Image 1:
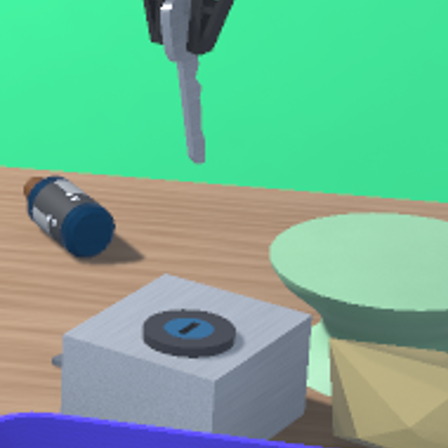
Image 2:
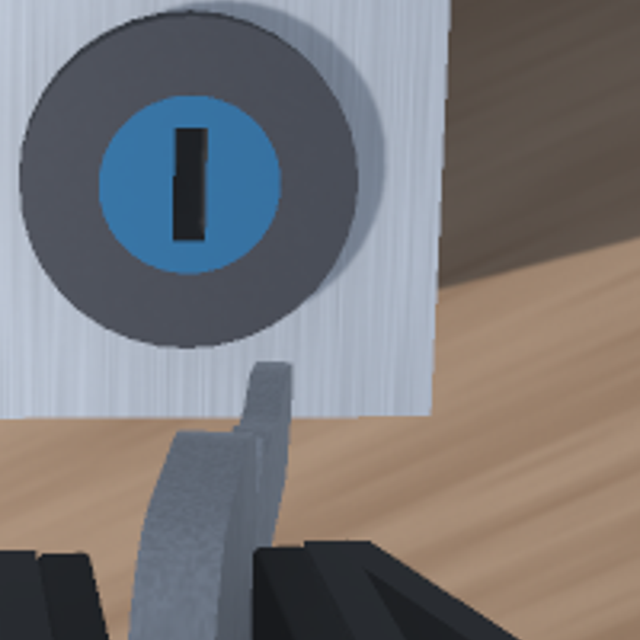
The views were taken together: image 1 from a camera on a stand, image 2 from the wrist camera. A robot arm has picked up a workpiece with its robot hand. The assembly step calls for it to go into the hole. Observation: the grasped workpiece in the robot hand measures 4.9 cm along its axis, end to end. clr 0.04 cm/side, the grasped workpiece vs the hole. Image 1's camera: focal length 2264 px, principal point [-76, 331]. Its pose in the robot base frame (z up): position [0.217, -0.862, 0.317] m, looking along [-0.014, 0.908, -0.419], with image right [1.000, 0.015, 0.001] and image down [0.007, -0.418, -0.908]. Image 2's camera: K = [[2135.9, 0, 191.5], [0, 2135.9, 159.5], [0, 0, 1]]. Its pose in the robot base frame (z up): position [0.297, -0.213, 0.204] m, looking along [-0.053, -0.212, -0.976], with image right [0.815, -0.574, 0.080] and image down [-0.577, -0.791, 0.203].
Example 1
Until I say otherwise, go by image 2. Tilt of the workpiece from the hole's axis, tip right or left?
Right
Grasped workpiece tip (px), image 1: [200, 162]
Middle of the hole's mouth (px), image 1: [189, 328]
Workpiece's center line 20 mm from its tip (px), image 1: [192, 95]
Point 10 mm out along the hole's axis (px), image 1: [190, 297]
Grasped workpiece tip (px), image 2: [275, 383]
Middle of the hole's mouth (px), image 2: [189, 185]
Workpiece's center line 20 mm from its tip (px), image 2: [242, 510]
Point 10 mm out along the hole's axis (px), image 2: [200, 213]
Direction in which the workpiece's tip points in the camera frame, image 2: [0.11, -0.20, 0.97]
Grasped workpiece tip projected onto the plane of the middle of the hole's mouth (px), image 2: [198, 185]
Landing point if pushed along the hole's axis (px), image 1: [191, 328]
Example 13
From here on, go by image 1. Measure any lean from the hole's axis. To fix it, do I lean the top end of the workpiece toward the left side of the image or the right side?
Right side
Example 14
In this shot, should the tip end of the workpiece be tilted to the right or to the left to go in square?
It should be tilted to the left.
